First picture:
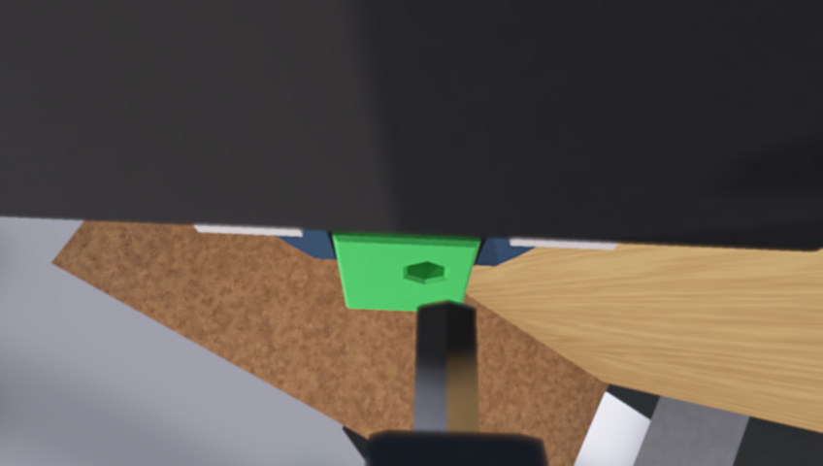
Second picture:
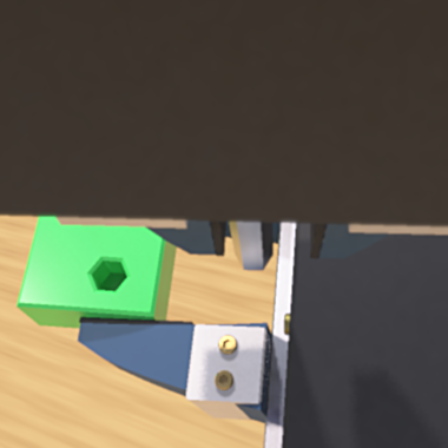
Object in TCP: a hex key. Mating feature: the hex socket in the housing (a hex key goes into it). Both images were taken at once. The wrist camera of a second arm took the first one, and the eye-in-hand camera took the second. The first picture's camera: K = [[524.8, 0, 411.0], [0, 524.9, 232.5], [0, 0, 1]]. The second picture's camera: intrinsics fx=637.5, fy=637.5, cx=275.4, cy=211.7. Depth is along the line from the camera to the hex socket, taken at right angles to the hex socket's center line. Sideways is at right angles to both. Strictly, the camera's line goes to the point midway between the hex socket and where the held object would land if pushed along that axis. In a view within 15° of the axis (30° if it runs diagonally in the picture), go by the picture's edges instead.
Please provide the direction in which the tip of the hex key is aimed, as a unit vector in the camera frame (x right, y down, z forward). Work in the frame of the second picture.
[0.00, 0.42, 0.91]
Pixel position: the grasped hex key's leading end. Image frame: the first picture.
(445, 310)
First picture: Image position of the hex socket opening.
(426, 273)
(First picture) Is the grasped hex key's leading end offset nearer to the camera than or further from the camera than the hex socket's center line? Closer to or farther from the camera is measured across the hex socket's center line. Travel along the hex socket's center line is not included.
Nearer
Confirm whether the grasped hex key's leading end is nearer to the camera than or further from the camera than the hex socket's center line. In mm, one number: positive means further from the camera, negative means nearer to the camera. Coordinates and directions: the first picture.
-37.0
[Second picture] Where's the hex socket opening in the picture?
(108, 274)
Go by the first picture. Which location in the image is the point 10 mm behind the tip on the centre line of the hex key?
(445, 390)
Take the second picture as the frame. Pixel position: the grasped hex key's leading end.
(254, 255)
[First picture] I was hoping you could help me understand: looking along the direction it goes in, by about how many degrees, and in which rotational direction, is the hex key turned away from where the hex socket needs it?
3° counterclockwise
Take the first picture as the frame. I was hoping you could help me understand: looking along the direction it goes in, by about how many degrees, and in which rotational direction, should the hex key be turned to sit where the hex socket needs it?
3° clockwise
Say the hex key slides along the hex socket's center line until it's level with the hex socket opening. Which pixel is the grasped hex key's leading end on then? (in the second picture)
(255, 289)
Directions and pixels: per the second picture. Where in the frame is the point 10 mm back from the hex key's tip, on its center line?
(252, 237)
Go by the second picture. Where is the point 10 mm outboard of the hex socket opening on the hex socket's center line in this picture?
(99, 260)
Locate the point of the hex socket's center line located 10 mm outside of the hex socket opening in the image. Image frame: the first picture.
(425, 318)
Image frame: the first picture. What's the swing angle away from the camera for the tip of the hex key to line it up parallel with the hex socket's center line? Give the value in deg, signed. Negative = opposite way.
+1
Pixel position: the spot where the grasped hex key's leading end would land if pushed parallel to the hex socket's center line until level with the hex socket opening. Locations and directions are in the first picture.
(445, 162)
